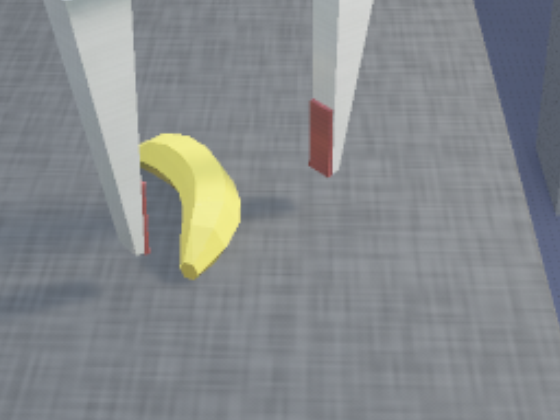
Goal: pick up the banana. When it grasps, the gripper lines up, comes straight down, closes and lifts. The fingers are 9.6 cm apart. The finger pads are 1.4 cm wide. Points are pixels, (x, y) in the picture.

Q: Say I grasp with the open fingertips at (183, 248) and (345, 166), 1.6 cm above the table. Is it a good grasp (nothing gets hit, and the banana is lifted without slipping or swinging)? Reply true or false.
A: false
